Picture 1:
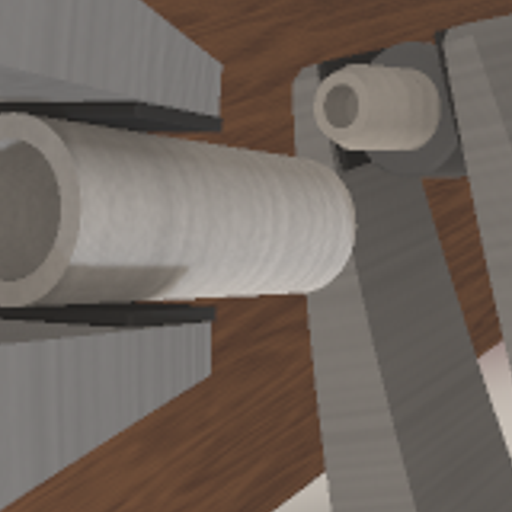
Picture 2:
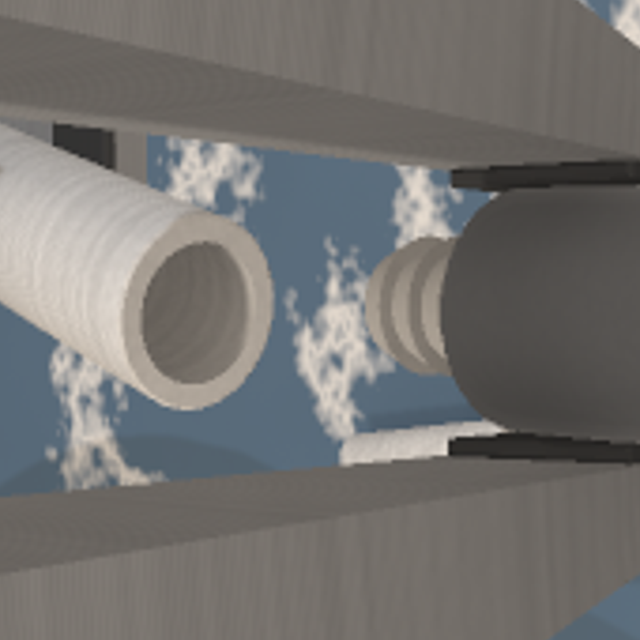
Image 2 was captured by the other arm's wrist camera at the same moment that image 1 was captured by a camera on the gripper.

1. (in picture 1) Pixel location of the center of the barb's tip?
(341, 106)
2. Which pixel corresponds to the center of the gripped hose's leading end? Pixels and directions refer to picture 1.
(298, 225)
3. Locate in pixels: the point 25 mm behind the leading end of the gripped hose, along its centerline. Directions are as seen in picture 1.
(186, 219)
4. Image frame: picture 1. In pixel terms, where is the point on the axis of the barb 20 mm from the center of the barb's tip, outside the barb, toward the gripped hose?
(238, 100)
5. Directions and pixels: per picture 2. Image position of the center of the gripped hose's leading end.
(199, 313)
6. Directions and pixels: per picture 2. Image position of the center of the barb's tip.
(403, 304)
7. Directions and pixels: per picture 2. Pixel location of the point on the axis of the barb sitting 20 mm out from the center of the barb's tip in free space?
(272, 298)
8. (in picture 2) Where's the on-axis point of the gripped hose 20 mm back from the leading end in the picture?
(101, 263)
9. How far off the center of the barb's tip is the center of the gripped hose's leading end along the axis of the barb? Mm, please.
10.5 mm
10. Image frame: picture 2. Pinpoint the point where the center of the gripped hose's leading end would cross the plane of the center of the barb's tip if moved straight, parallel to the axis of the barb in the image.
(267, 317)
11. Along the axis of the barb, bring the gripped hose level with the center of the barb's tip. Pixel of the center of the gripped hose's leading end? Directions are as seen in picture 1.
(349, 221)
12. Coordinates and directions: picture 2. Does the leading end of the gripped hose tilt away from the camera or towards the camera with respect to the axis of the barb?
Towards
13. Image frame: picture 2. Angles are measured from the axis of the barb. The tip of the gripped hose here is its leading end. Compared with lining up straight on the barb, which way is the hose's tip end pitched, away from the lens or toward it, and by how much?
Toward the lens, 2°
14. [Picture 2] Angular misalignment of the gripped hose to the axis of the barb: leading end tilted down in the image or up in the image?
Down
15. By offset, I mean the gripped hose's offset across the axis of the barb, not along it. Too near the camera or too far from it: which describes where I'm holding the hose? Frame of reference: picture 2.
Too near the camera.
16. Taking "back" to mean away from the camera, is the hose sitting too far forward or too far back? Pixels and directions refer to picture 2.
too far forward
